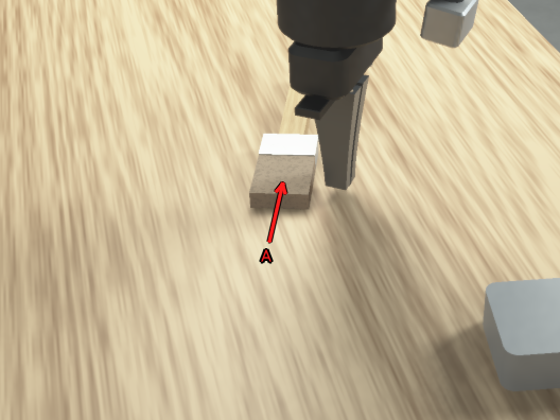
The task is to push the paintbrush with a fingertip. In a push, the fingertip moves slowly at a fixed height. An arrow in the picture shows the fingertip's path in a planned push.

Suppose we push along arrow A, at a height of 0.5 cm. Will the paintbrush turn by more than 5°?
No
